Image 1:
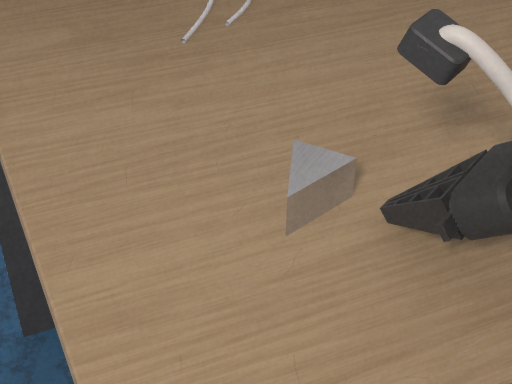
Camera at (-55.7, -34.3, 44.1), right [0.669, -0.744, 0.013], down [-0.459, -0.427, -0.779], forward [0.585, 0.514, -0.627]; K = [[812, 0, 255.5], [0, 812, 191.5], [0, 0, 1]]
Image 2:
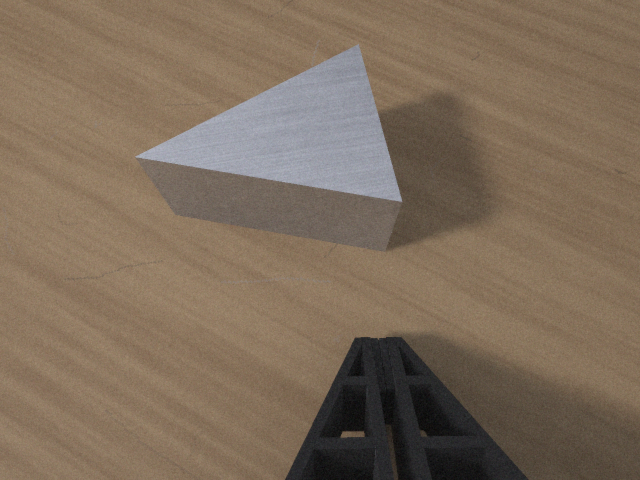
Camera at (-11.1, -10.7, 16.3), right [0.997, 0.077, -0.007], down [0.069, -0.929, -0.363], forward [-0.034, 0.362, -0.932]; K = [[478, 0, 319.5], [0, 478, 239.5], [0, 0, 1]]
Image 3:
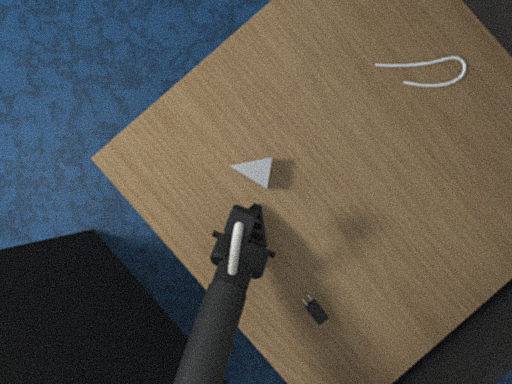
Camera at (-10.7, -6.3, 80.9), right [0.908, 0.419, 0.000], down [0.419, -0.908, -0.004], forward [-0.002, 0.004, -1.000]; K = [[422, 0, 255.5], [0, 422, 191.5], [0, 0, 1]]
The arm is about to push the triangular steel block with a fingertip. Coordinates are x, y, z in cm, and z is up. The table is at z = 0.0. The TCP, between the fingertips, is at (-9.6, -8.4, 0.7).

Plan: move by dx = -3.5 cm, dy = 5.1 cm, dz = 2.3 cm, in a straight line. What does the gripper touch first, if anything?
The triangular steel block

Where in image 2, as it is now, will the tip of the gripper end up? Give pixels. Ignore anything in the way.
(278, 173)
